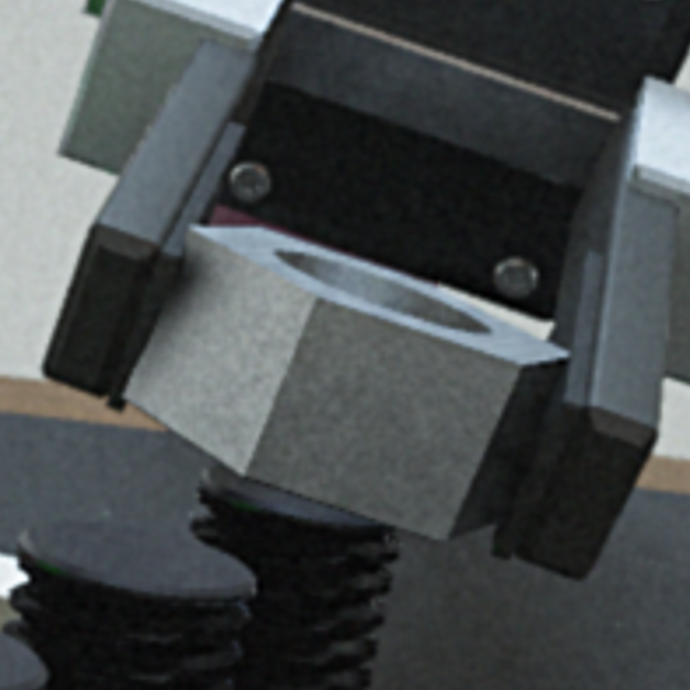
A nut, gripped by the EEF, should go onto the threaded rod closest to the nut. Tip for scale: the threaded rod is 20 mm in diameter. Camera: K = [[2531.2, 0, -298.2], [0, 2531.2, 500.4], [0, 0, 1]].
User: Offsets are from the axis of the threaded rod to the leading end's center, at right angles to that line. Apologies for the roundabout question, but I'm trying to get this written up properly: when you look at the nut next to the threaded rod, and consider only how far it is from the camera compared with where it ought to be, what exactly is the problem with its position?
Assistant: It's too close to the camera

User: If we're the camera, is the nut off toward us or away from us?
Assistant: toward us

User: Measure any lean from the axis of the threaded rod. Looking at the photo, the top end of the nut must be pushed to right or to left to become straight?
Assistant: left

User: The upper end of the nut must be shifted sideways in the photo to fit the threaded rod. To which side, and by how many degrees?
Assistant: Left, 10°
